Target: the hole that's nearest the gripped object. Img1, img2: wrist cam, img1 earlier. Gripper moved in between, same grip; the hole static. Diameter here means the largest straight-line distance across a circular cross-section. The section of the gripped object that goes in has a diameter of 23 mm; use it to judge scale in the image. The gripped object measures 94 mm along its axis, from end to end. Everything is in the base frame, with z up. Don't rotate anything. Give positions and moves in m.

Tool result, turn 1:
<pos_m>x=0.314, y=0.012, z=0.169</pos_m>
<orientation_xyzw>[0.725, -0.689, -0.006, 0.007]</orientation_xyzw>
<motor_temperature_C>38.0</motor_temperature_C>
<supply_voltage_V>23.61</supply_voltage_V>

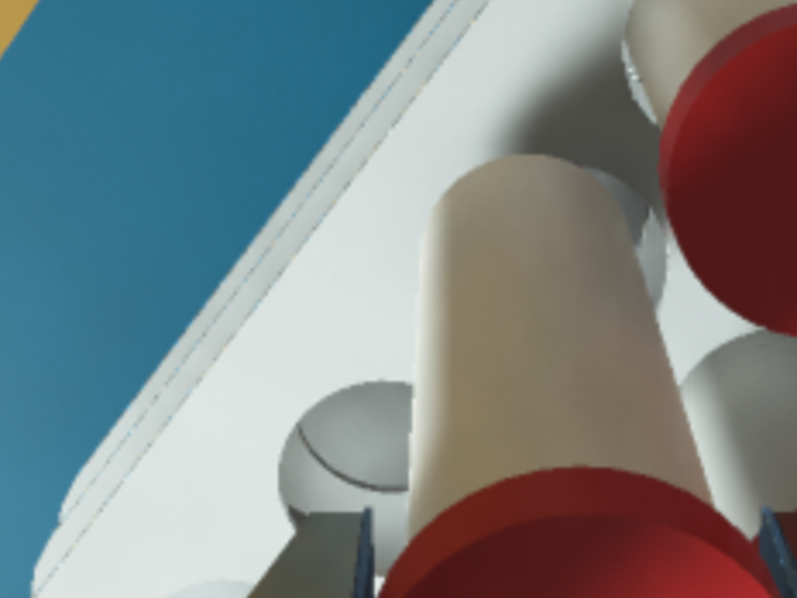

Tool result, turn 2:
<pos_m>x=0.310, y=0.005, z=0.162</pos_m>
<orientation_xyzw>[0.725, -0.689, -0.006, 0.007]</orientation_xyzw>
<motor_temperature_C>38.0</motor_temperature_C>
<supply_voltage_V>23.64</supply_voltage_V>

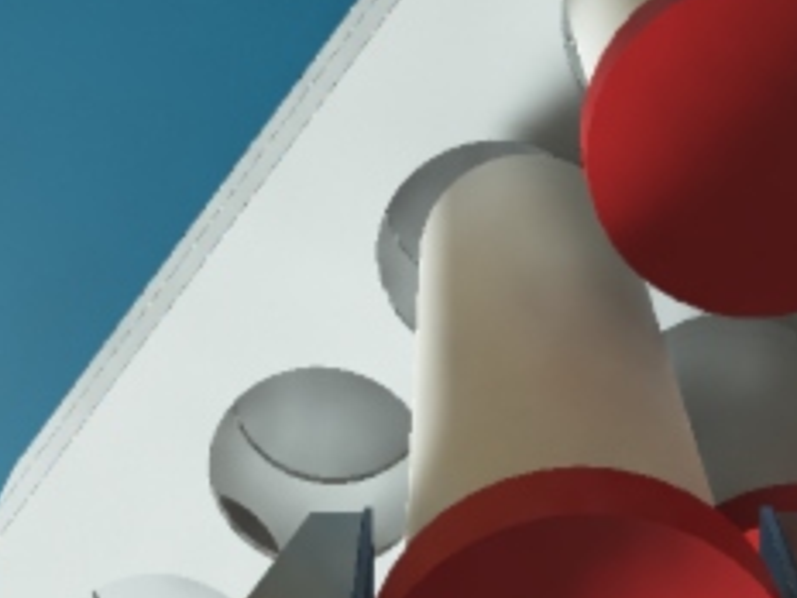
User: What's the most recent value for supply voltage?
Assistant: 23.64 V
